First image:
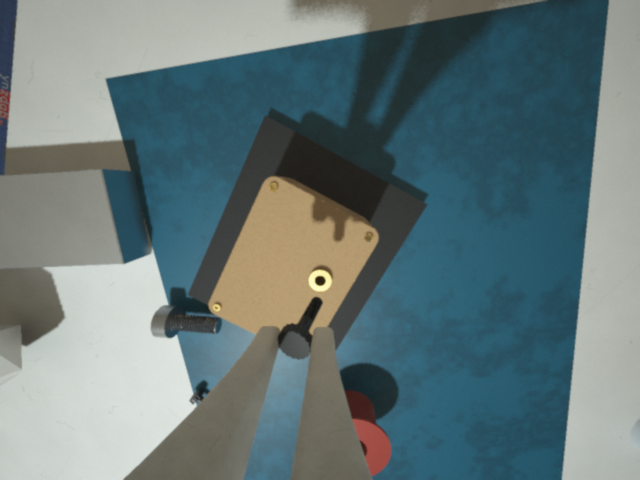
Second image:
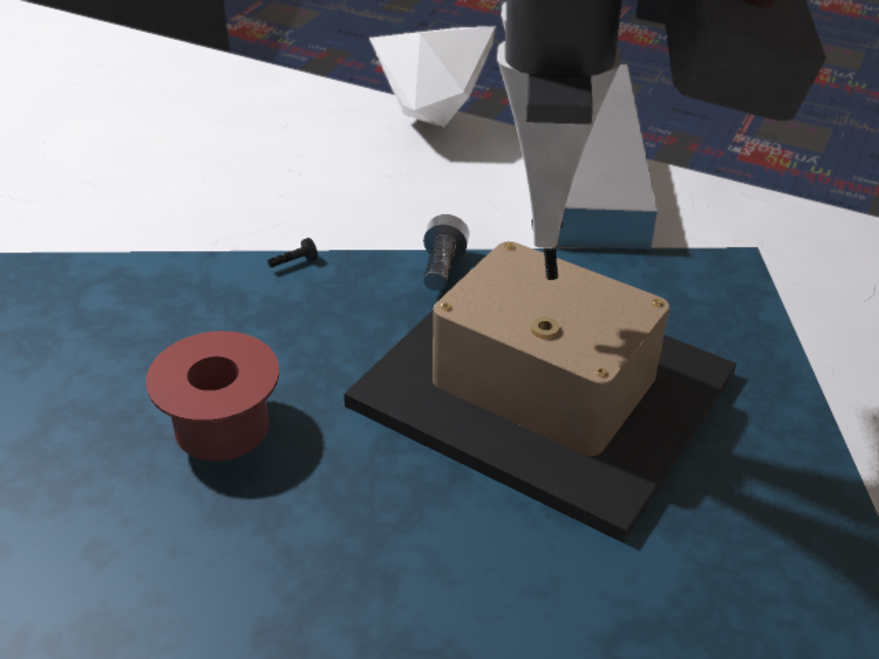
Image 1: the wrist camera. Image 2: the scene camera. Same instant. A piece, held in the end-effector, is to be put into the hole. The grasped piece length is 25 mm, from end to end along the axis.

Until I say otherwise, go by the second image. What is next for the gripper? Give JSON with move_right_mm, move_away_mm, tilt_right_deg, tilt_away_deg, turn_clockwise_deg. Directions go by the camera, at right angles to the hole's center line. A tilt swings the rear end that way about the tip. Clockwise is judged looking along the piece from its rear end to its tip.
{"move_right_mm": -0.8, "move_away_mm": 0.0, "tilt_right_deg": 10, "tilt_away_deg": -15, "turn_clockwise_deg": 0}
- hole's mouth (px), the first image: x=320, y=280
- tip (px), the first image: x=317, y=301
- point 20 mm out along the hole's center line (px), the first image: x=317, y=298
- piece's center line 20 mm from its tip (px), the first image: x=298, y=335
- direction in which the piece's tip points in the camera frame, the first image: [0.31, -0.37, 0.88]
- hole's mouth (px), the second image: x=545, y=325
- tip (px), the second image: x=552, y=278
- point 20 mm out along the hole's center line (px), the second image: x=549, y=286
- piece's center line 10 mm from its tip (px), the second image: x=550, y=254
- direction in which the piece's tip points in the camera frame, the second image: [0.13, 0.91, 0.40]
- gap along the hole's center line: 24.5 mm
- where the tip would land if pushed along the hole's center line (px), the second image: x=547, y=325
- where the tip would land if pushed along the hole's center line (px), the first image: x=320, y=279
